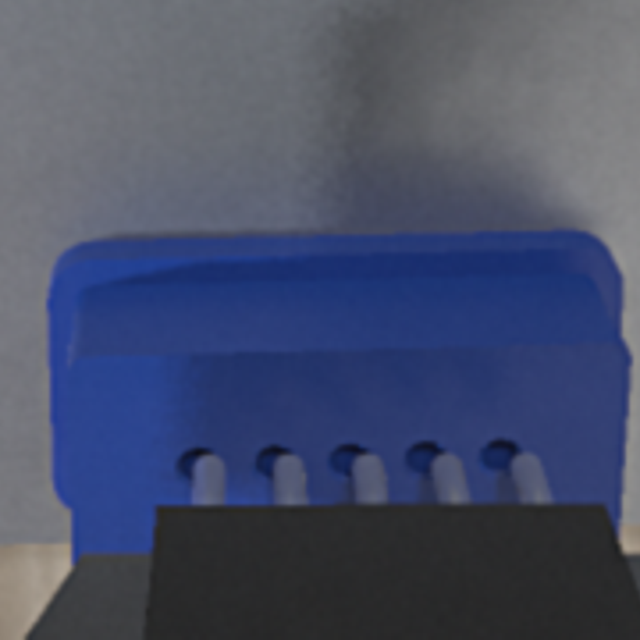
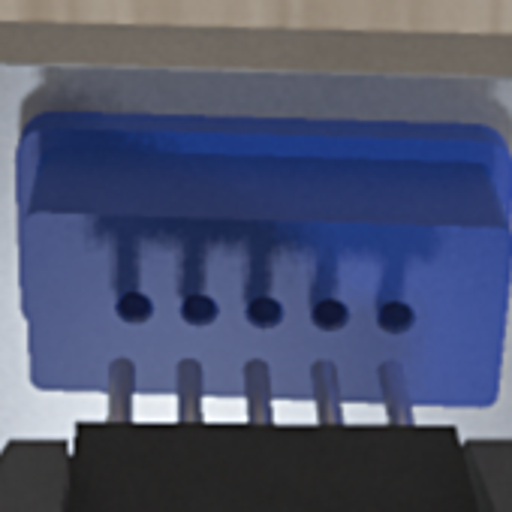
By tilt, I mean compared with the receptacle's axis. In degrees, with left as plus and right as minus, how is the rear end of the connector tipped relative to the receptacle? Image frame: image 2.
-2°
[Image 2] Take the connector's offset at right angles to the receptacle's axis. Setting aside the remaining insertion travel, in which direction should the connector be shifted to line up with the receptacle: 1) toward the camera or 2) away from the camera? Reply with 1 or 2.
1
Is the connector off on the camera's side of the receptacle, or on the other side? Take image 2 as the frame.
the other side
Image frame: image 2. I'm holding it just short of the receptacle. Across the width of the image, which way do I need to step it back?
To the right.
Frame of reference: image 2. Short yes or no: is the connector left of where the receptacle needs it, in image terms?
Yes
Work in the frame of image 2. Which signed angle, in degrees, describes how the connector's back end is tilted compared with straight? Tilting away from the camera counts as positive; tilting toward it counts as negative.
+3°
